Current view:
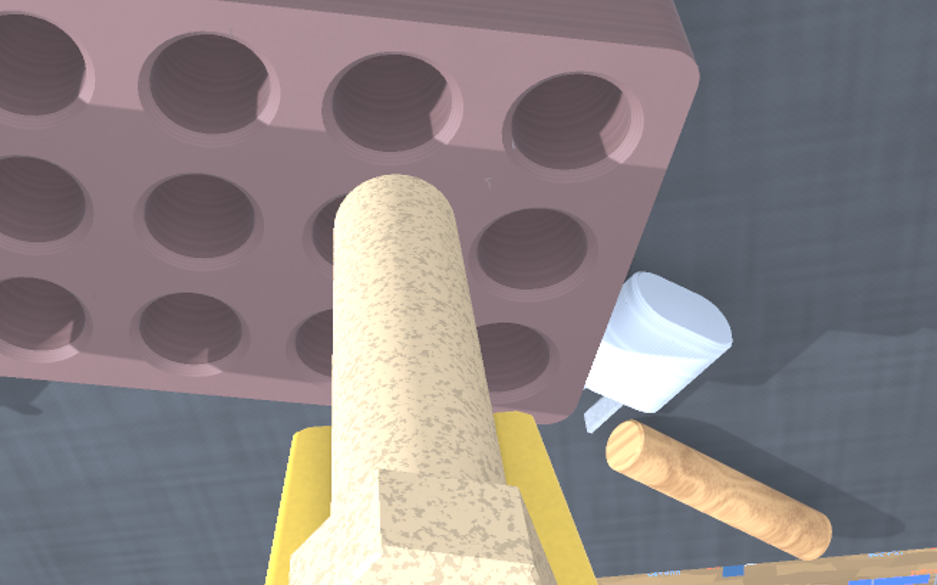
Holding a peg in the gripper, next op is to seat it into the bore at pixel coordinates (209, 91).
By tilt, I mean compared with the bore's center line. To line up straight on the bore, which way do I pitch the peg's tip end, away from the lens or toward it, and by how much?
Toward the lens, 16°
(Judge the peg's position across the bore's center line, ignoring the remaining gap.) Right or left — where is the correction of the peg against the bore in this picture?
Left
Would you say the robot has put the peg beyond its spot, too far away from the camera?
No
